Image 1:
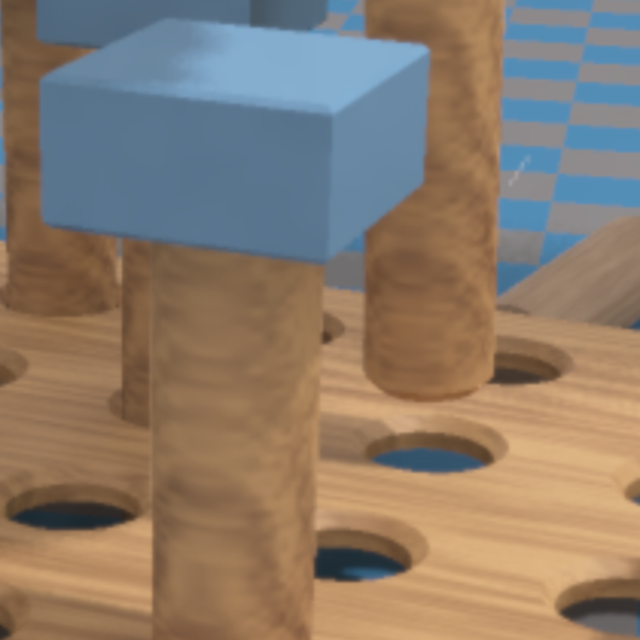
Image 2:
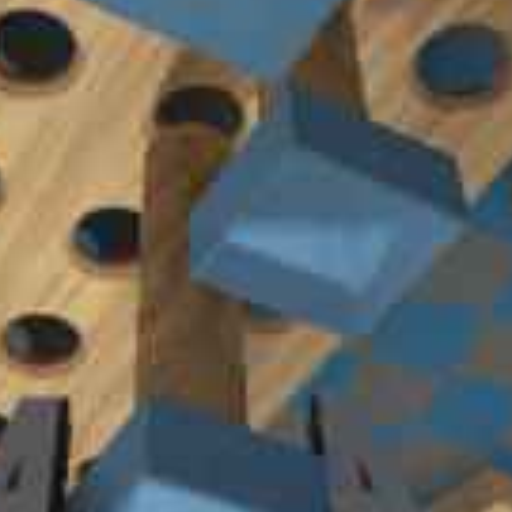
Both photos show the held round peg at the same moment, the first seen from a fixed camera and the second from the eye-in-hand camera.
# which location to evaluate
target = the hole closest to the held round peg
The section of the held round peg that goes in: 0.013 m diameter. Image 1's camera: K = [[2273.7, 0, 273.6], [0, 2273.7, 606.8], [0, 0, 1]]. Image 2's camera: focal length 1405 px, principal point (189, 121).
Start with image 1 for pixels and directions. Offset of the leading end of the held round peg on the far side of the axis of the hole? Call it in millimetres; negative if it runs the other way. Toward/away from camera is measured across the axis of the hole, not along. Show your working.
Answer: Image 1: tip at (428, 383), hole at (429, 442)
Image 2: tip at (190, 154), hole at (199, 126)
Let g be the gap along the axis, d the offset away from image 1's camera, and s the offset to the right in image 1
s ≈ -0.4 mm
In image 1 it looks 5.9 mm out along the axis: 0.93 g + 0.37 d = 5.9
In image 2 it looks -1.4 mm across the axis (right is positive): 0.97 d - 0.24 s = -1.4
Solving: g = 7.0 mm, d = -1.5 mm
Answer: -1.5
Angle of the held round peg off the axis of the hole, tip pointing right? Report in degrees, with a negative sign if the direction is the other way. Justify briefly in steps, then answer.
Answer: Tip at (428, 383)
30 mm back along its center line: (432, 83)
If it were straight, that would be at (445, 83)
The difference has a component of 12.3 px left
At about 10.66 px/mm, that's 12.3 / 10.66 = 1.2 mm
Its tail end leans asin(1.2 / 30) = 2° that way, so its tip points right
Answer: 2
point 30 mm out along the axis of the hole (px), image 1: (445, 152)
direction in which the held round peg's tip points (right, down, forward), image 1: [0.02, 0.89, 0.45]
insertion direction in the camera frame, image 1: [-0.02, 0.90, 0.44]
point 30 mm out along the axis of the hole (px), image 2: (201, 276)
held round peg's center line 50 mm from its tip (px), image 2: (190, 431)
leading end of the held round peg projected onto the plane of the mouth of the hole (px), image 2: (189, 122)
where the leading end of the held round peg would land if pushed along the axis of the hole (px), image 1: (424, 448)
